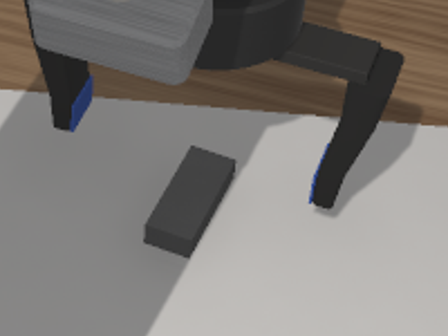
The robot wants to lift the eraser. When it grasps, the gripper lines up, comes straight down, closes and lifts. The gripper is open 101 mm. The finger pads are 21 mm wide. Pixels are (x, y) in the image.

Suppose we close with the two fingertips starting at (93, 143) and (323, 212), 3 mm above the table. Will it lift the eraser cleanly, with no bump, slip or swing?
Yes
